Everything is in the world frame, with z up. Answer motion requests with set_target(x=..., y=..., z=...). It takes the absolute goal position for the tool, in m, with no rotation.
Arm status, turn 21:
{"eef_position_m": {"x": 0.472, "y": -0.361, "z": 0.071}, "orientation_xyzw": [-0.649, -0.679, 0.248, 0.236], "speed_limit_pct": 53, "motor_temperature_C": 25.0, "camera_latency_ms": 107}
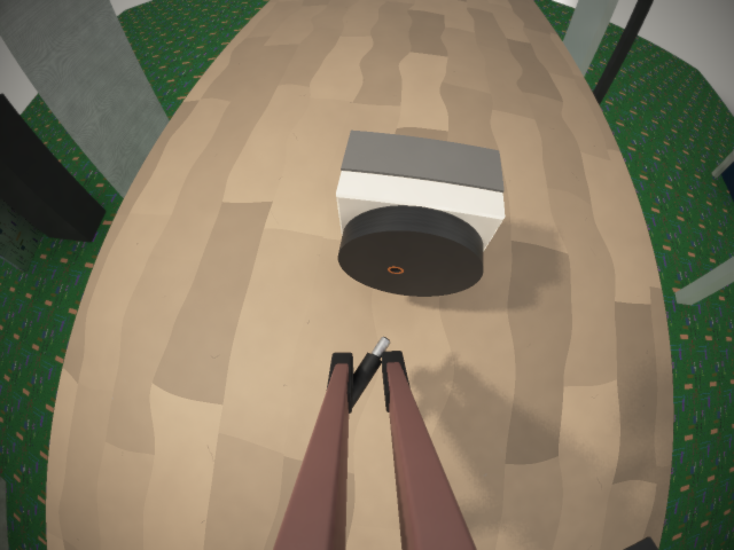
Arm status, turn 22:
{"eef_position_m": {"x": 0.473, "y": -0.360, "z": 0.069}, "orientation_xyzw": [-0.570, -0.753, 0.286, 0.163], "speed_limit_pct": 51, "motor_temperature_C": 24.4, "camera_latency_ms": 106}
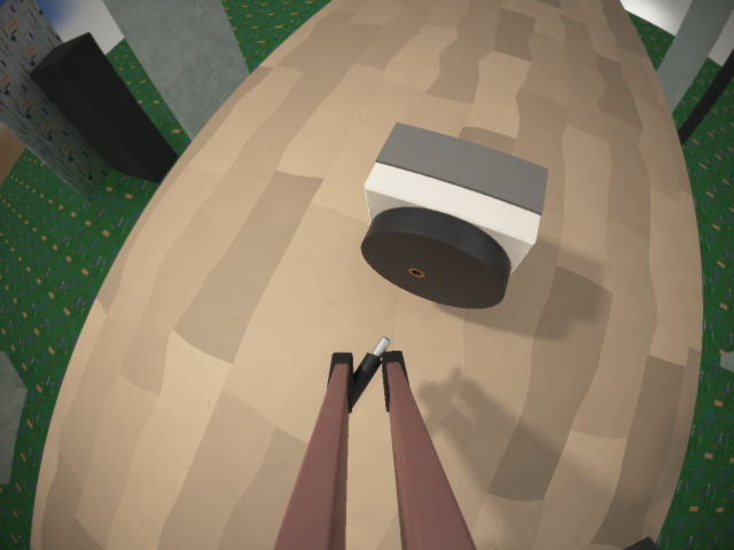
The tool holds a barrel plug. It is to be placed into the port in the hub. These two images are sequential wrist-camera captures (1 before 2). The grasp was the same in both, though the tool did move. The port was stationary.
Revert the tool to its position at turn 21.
set_target(x=0.472, y=-0.361, z=0.071)
